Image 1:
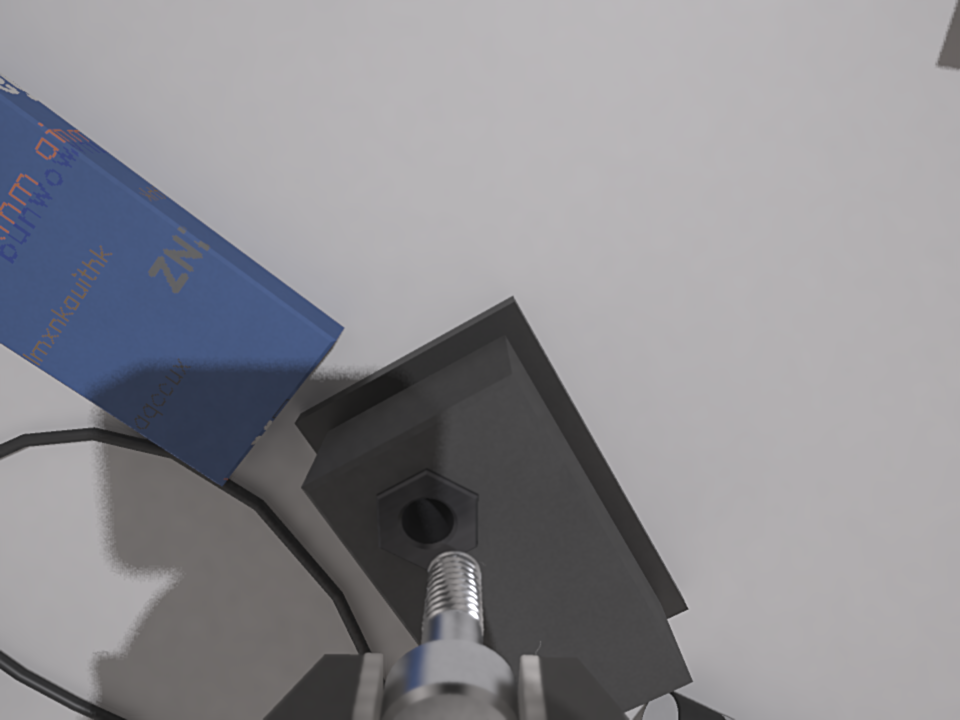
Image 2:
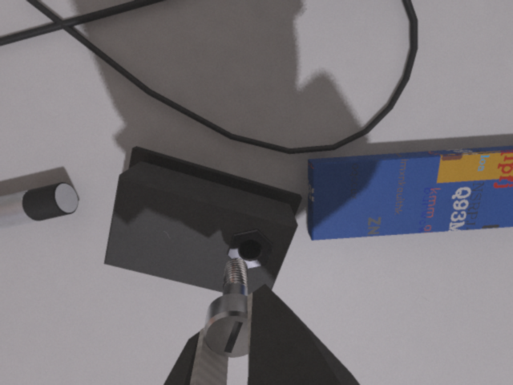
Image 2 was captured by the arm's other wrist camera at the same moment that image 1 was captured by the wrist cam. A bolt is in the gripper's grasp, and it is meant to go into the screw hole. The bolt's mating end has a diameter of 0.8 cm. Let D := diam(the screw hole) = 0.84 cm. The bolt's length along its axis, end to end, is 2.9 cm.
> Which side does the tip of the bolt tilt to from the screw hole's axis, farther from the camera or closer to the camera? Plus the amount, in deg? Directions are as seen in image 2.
Closer, 0.4 degrees

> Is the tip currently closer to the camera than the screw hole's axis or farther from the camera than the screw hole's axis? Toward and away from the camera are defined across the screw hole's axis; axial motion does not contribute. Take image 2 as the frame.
Farther

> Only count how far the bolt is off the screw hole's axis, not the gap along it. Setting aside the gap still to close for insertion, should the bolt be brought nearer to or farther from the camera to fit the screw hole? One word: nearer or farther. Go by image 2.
nearer
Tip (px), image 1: [454, 572]
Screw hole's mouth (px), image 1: [427, 523]
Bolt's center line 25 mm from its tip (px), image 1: [450, 712]
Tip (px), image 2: [236, 266]
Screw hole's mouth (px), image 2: [250, 250]
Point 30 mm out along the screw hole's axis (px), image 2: [252, 308]
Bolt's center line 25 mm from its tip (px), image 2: [233, 323]
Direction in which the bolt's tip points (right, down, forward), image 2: [-0.03, -0.32, 0.95]
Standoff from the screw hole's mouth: 8.9 mm
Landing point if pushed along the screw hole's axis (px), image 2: [237, 253]
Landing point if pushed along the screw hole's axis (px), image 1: [455, 538]

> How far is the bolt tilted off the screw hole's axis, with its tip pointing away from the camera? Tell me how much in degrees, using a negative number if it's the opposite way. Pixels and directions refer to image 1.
0.4
